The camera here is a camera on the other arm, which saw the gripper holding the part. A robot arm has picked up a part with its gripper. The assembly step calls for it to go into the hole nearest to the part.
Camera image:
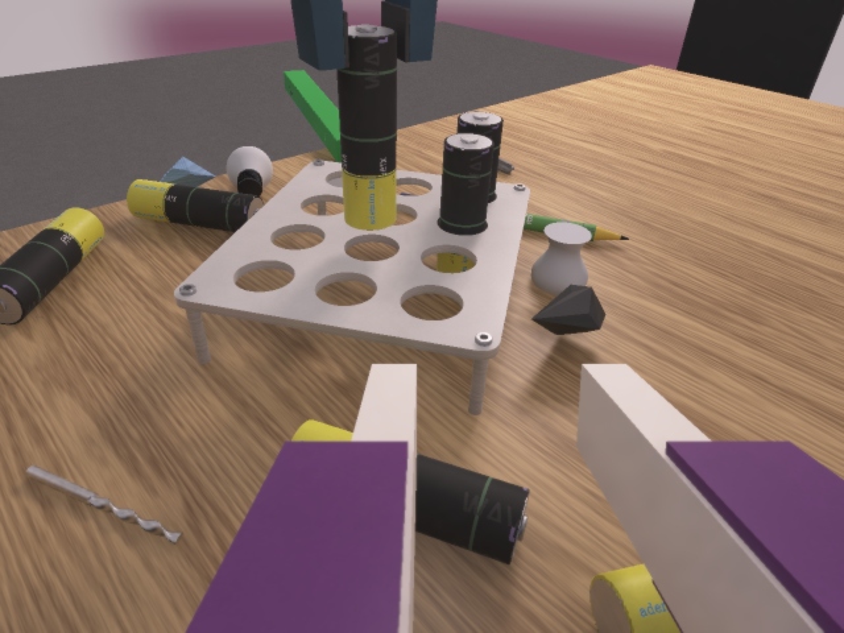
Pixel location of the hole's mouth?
[371, 247]
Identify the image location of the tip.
[370, 219]
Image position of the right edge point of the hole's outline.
[399, 247]
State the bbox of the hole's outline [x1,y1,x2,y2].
[343, 234, 399, 261]
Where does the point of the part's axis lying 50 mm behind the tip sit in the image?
[367, 92]
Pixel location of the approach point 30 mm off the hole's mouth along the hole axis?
[370, 179]
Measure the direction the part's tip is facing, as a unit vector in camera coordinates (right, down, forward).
[-0.03, 0.81, 0.58]
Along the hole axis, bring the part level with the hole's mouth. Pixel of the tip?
[370, 246]
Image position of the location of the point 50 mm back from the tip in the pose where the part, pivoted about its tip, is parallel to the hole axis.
[368, 91]
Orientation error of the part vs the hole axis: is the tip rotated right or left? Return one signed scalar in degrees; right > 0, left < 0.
0
